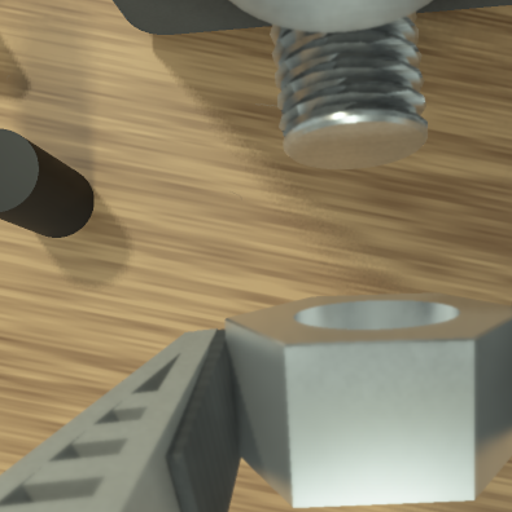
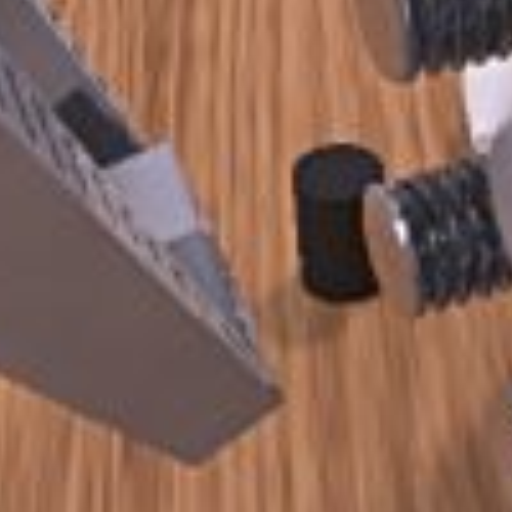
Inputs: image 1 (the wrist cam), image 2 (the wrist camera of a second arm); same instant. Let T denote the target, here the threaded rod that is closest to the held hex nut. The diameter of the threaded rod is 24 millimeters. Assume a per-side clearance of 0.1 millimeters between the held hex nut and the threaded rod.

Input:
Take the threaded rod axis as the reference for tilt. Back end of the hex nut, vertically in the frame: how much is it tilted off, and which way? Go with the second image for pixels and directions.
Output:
8°, down
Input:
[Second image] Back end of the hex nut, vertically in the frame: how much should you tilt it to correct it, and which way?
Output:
8°, up
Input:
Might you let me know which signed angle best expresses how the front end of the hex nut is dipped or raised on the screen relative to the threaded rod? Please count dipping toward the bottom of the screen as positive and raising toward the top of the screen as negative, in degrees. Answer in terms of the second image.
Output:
-8°
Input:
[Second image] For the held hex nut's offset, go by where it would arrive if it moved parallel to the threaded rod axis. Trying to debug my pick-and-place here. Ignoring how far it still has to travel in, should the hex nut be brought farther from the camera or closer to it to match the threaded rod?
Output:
Farther
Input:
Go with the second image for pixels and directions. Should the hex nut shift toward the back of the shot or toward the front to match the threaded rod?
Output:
Toward the back
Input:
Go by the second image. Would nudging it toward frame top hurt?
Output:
Yes
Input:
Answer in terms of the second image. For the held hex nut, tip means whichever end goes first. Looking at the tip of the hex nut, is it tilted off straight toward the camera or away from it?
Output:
Toward
